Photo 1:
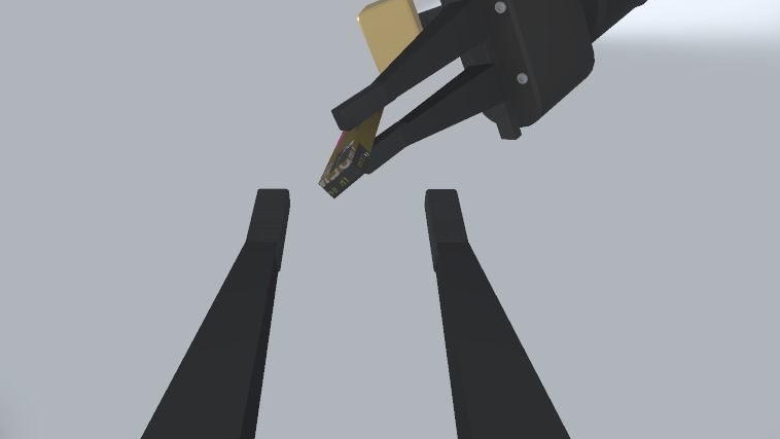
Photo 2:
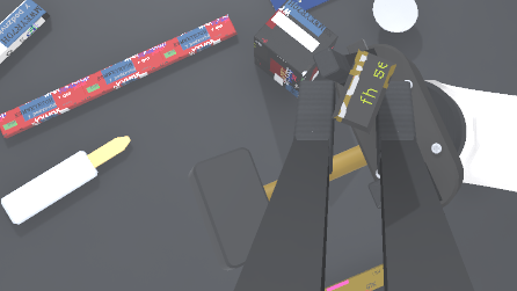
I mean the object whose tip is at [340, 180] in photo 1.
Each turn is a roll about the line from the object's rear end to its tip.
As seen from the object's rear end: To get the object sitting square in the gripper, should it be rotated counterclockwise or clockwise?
Counterclockwise

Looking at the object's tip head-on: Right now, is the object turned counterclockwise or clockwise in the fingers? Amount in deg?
21° counterclockwise

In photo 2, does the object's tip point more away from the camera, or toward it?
Away

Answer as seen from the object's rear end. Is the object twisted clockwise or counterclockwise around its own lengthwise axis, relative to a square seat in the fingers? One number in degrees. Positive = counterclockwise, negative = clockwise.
-21
